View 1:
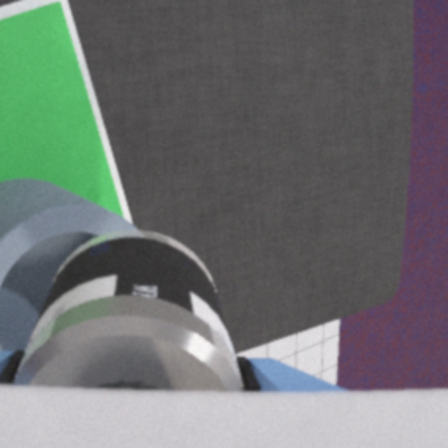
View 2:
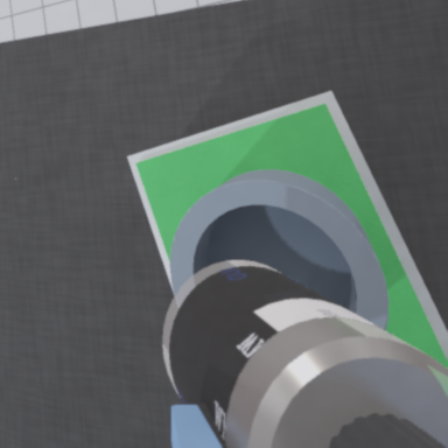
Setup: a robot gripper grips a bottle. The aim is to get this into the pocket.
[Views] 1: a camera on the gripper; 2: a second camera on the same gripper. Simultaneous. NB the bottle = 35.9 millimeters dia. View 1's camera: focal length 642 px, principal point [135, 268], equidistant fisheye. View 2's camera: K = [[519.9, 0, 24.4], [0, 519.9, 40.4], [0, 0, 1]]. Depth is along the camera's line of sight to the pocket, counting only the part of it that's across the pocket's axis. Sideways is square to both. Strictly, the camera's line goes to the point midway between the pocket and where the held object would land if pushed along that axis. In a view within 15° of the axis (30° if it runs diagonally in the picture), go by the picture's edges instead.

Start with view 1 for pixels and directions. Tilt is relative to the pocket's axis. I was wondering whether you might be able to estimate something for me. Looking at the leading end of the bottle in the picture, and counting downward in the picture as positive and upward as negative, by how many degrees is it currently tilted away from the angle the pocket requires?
-20°
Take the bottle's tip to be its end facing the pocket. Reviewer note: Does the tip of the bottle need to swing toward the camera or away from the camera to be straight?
The tip needs to swing 22° toward the camera.
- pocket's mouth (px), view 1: [70, 308]
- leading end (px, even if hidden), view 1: [133, 308]
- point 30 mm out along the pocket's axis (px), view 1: [126, 358]
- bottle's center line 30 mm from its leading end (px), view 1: [130, 375]
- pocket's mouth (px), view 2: [269, 281]
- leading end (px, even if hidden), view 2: [239, 341]
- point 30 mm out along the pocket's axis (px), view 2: [258, 318]
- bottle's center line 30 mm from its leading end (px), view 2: [312, 413]
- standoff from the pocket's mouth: 23.3 mm
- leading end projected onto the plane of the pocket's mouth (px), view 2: [250, 310]
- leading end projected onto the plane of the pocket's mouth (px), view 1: [88, 276]
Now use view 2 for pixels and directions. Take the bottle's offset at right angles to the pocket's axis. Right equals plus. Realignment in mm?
1.9 mm
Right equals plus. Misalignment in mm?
-1.9 mm
